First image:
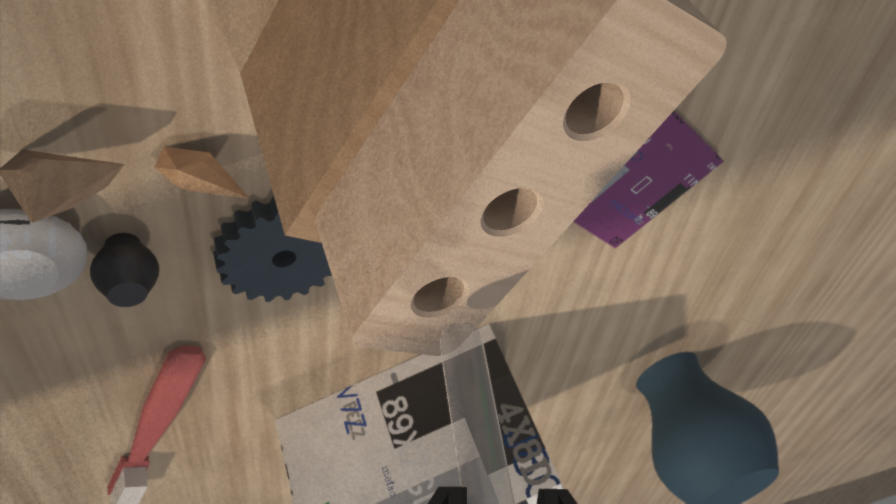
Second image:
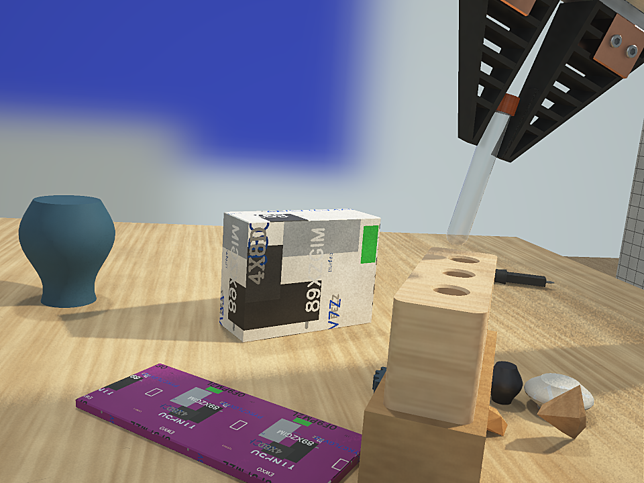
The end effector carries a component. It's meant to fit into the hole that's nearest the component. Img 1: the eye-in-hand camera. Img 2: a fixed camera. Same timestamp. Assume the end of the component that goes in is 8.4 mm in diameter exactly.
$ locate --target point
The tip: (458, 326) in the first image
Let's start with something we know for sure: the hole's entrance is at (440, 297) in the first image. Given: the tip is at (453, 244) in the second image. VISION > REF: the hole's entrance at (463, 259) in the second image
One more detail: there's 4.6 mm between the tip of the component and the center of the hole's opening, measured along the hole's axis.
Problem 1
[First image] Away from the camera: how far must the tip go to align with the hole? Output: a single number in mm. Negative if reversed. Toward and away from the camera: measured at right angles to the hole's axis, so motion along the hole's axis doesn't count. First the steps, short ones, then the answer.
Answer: The first image: tip at (458, 326), hole at (440, 297)
The second image: tip at (453, 244), hole at (463, 259)
Let g be the gap along the axis, d the offset away from the first image's camera, and s the offset to the right in the first image
s ≈ 1.0 mm
In the first image it looks 6.6 mm out along the axis: 0.82 g + 0.57 d = 6.6
In the second image it looks -4.3 mm across the axis (right is positive): -0.71 d - 0.71 s = -4.3
Solving: g = 4.5 mm, d = 5.1 mm
Final answer: -5.1
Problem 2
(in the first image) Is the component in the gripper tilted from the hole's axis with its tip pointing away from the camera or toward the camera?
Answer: away
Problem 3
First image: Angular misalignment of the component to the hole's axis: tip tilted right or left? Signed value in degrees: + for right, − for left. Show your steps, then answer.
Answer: Tip at (458, 326)
30 mm back along its center line: (482, 462)
If it were straight, that would be at (515, 461)
The difference has a component of 31.2 px left
At about 5.8 px/mm, that's 31.2 / 5.8 = 5.4 mm
Its back end leans asin(5.4 / 30) = 10° that way, so its tip points right
Final answer: 10
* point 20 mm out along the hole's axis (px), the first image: (475, 381)
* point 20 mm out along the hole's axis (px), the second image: (469, 207)
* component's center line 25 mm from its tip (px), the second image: (475, 183)
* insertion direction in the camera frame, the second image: [-0.07, 0.98, 0.20]
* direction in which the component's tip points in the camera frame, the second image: [-0.28, 0.94, 0.20]
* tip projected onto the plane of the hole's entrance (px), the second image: (452, 256)
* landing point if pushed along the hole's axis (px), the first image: (450, 308)
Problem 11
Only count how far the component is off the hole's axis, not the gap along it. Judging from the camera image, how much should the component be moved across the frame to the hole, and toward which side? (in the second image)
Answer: 4.2 mm toward the right
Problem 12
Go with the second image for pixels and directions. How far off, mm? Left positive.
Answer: 4.2 mm
